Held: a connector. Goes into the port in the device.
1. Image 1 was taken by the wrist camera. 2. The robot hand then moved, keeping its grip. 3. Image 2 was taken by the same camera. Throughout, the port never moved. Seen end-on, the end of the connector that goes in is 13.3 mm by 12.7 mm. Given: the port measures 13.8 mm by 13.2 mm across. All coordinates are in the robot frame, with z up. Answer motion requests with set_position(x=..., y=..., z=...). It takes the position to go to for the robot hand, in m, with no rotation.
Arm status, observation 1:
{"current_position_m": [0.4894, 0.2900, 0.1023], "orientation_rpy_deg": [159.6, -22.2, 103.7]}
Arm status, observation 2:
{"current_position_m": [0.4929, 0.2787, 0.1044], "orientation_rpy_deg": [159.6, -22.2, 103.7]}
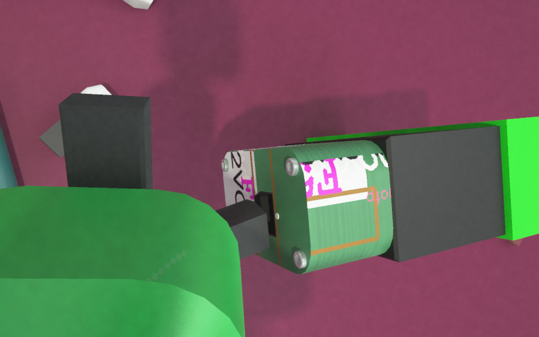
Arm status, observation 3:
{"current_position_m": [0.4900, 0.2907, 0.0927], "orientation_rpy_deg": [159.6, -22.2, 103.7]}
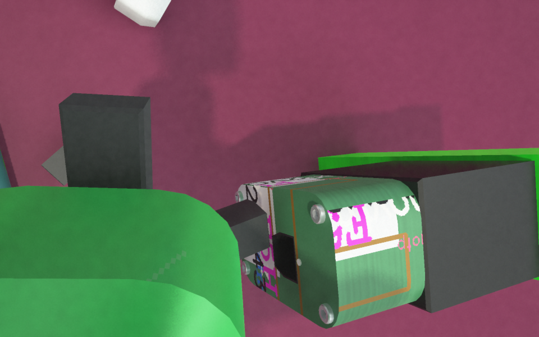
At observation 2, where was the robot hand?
[0.4929, 0.2787, 0.1044]

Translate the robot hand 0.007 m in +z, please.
set_position(x=0.4900, y=0.2907, z=0.0997)
